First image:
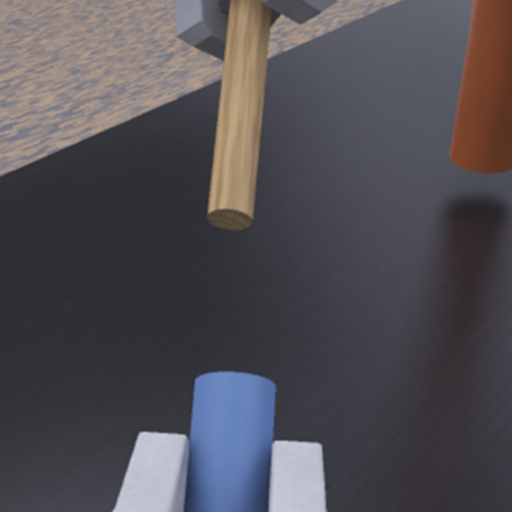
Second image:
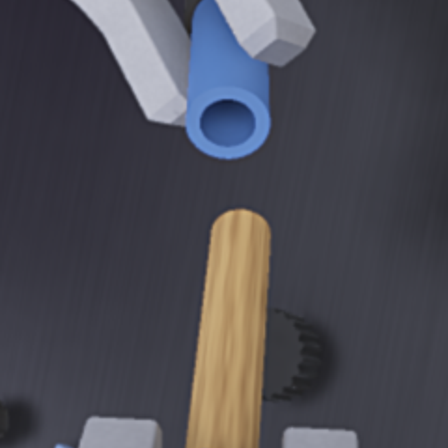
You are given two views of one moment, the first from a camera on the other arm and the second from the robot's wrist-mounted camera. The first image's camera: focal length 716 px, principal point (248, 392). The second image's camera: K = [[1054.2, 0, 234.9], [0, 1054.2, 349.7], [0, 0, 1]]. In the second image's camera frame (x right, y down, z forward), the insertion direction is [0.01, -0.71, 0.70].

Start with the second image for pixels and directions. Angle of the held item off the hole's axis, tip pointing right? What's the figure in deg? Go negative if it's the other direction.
3.0
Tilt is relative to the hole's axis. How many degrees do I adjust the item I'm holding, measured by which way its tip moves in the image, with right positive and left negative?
-3.0°
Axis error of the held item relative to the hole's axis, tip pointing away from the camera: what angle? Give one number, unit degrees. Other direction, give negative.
1.6
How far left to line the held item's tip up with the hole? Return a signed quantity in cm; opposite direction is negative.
0.20
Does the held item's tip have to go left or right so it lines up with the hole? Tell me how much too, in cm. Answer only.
0.20 cm left
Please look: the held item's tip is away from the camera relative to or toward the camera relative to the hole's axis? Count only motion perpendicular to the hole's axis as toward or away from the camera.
toward
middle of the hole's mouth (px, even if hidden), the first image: (235, 384)
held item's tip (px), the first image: (229, 219)
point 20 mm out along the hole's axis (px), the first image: (244, 263)
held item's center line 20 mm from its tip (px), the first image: (240, 109)
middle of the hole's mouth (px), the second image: (227, 123)
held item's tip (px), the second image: (241, 233)
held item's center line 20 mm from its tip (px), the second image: (231, 344)
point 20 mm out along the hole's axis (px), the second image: (226, 209)
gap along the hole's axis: 2.75 cm
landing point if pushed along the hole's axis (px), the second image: (241, 111)
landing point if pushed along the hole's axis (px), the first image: (216, 383)
